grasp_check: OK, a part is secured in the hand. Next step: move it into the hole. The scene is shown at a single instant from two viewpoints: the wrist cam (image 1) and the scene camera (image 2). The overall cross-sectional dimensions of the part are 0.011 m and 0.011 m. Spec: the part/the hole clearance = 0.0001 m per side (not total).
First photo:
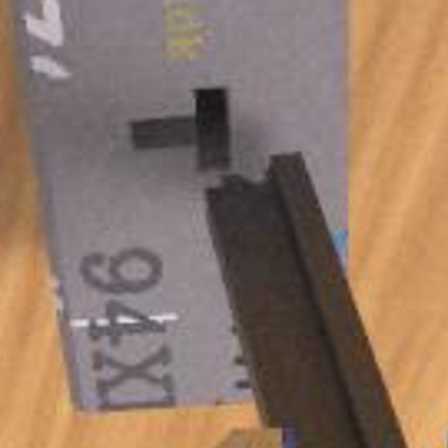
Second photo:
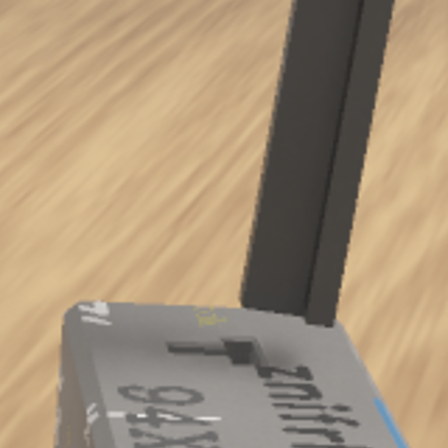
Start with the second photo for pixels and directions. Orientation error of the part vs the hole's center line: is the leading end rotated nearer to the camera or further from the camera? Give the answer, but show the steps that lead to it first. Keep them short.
If it were straight, the part would be seen about 74° from end-on
It's seen about 78° from end-on
Its tail end leans 78 - 74 = 4° further from the camera, so its leading end points nearer to the camera
Answer: Nearer
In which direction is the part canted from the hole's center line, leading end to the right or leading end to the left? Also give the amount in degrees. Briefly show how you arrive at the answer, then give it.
Leading end at [283, 311]
30 mm back along its center line: [327, 72]
If it were straight, that would be at [304, 73]
The difference has a component of 22.6 px to the right
At about 8.39 px/mm, that's 22.6 / 8.39 = 2.7 mm
Its tail end leans asin(2.7 / 30) = 5° that way, so its leading end points to the left
Answer: Left, 5°
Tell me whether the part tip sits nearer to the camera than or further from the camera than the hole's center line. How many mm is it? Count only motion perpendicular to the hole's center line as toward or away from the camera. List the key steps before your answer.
The second photo: leading end at [283, 311], hole at [214, 349]
The first photo: leading end at [252, 196], hole at [181, 134]
Let g be the gap along the axis, d the offset away from the second photo's camera, and s the offset to the right in the second photo
s ≈ 8.1 mm
In the second photo it looks 5.4 mm out along the axis: 0.96 g + 0.3 d = 5.4
In the first photo it looks 7.5 mm out along the axis: 0.56 g - 0.82 d + 0.12 s = 7.5
Solving: g = 6.7 mm, d = -3.4 mm
Answer: Nearer, 3.4 mm
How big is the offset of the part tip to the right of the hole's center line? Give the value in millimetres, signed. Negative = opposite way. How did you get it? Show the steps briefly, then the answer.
Leading end at [283, 311], hole at [214, 349]
Gap along the axis ≈ 6.7 mm
Pushed straight in, it lands at [279, 363]
Its miss has a component of 66.0 px to the right
Scale that way ≈ 8.13 px/mm
Offset = 66.0 / 8.13 = 8.1 mm
Answer: 8.1
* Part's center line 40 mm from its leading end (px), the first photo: [321, 419]
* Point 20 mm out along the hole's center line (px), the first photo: [188, 241]
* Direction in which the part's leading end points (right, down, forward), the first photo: [-0.16, -0.67, 0.73]
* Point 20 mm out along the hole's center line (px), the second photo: [226, 194]
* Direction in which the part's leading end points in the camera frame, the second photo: [-0.15, 0.97, 0.20]
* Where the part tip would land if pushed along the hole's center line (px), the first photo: [248, 162]
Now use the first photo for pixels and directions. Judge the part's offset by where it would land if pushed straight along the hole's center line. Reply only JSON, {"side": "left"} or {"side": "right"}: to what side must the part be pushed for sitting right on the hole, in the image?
{"side": "left"}
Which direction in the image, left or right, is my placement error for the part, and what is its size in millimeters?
Right, 7.4 mm
